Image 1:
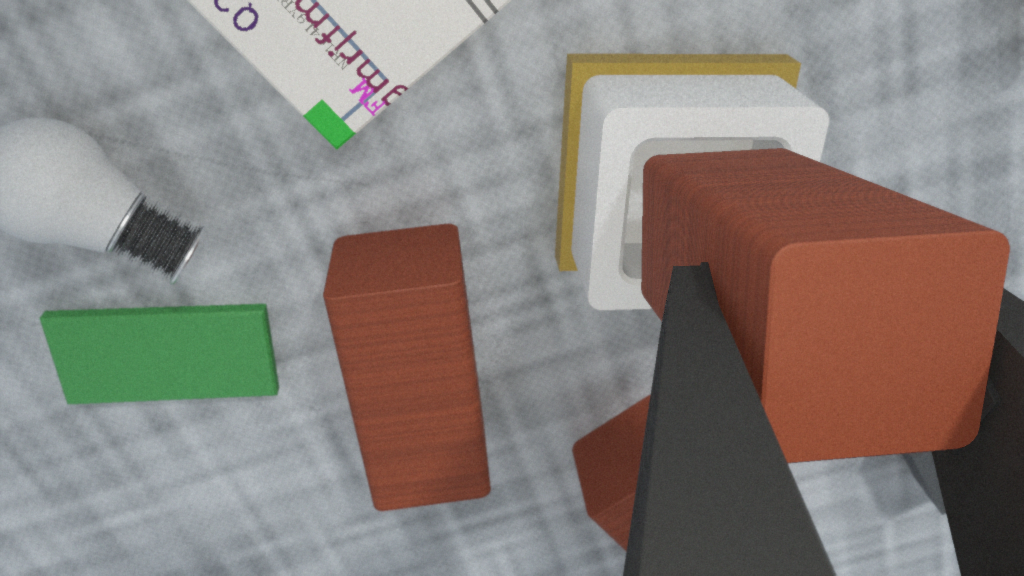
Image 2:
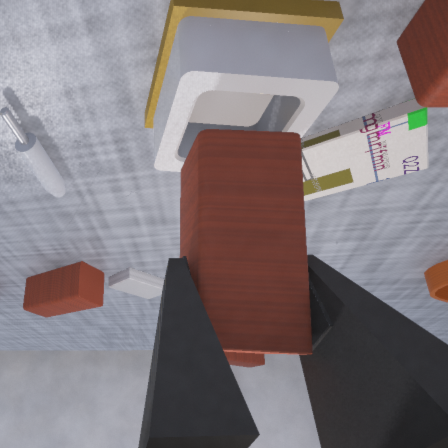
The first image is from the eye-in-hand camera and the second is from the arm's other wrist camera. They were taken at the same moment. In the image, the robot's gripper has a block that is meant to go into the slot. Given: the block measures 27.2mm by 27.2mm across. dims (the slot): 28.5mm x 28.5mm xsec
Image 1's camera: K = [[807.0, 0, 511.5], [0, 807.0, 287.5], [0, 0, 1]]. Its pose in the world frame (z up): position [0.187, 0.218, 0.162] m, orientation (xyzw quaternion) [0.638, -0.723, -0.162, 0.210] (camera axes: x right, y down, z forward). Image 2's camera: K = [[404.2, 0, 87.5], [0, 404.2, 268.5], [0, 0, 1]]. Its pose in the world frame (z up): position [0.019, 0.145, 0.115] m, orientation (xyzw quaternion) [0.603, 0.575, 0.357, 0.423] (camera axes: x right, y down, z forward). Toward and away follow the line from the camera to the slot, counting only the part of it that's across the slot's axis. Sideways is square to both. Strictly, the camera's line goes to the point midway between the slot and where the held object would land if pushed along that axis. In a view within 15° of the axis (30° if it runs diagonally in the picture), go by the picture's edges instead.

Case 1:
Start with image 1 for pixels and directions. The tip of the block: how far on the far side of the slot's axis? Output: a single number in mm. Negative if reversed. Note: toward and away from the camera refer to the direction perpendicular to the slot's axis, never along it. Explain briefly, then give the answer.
Image 1: leading end at [715, 226], slot at [703, 214]
Image 2: leading end at [234, 154], slot at [233, 132]
Let g be the gap along the axis, d the offset away from image 1's camera, and s the offset to the right in image 1
s ≈ 0.6 mm
In image 1 it looks 3.1 mm out along the axis: 0.52 g + 0.86 d = 3.1
In image 2 it looks 6.1 mm out along the axis: 0.77 g - 0.62 d + 0.16 s = 6.1
Solving: g = 7.2 mm, d = -0.7 mm
So: -0.7

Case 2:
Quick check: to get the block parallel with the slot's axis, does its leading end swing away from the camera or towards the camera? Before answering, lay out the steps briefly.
If it were straight, the block would be seen about 32° from end-on
It's seen about 24° from end-on
Its rear end leans 32 - 24 = 8° towards the camera, so its leading end points away from the camera
So: towards

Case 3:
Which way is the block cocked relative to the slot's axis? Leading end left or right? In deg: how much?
7° left

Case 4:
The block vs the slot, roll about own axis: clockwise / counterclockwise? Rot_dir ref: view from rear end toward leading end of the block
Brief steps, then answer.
Across its leading end, its midline runs from [712, 297] to [719, 151]
Matched to the slot, that would run from [709, 297] to [722, 150]
So it's rolled about 3° counterclockwise
So: counterclockwise
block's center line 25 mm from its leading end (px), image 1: [770, 268]
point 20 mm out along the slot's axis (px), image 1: [739, 264]
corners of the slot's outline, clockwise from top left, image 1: [636, 142], [790, 141], [762, 278], [621, 281]
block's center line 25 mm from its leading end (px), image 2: [236, 235]
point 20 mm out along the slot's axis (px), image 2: [239, 188]
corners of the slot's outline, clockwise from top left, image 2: [200, 91], [305, 99], [260, 165], [175, 159]
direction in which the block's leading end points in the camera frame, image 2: [0.05, -0.98, 0.20]
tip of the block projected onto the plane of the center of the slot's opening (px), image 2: [232, 135]
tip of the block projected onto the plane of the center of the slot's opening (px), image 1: [703, 209]

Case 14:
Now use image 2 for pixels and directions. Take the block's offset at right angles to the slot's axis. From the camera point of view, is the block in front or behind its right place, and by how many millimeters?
Behind, 0.9 mm

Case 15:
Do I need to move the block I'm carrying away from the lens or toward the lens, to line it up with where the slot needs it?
I need to move it toward the lens.
